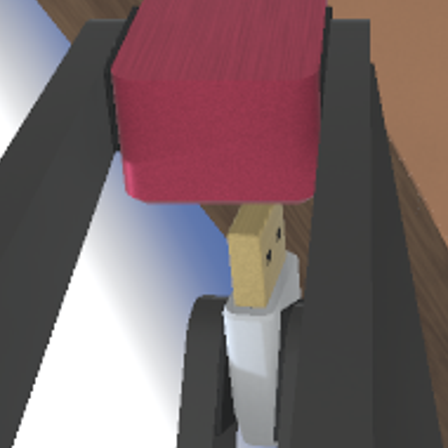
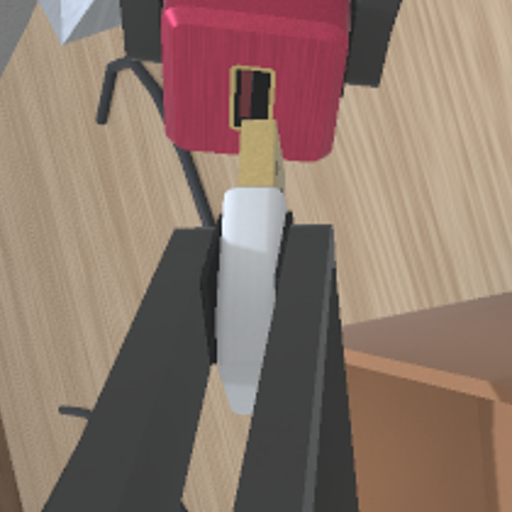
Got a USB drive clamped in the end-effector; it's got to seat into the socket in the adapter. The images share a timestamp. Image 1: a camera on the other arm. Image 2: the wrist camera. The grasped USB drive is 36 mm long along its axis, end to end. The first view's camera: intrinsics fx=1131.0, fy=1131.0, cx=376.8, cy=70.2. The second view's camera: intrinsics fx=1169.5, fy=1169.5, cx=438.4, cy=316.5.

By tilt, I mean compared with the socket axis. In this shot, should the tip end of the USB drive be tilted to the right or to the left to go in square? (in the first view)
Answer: It should be tilted to the right.
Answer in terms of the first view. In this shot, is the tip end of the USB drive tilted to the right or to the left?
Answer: It's tilted to the left.
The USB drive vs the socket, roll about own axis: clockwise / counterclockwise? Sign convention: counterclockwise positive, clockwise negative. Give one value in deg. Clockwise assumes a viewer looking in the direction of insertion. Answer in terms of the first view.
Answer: 10
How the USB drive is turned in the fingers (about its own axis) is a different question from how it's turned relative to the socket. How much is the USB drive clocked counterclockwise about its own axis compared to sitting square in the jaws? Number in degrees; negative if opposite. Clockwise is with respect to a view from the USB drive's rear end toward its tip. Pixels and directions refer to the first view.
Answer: 0
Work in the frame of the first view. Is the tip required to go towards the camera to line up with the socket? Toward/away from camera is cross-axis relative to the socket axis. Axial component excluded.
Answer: no
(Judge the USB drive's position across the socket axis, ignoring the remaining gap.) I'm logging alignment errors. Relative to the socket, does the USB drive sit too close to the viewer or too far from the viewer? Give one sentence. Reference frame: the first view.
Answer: It sits too close to the viewer.
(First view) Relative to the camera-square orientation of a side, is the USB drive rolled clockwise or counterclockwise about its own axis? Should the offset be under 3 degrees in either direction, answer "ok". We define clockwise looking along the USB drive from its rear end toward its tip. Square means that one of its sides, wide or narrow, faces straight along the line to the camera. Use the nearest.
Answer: counterclockwise
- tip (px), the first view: (254, 210)
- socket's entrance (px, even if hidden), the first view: (235, 149)
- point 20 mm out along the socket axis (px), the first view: (243, 271)
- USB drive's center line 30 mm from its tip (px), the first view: (270, 379)
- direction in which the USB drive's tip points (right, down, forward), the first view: [-0.03, -0.89, -0.45]
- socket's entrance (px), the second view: (251, 100)
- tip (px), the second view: (264, 147)
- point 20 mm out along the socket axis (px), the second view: (240, 218)
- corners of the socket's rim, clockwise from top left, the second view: (235, 68), (271, 72), (266, 130), (233, 126)
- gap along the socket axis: 8.9 mm
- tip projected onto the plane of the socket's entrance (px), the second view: (268, 96)
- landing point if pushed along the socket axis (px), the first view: (251, 153)
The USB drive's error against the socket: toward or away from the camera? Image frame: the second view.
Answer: Toward
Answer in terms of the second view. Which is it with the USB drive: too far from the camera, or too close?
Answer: Too close to the camera, 1.2 mm.
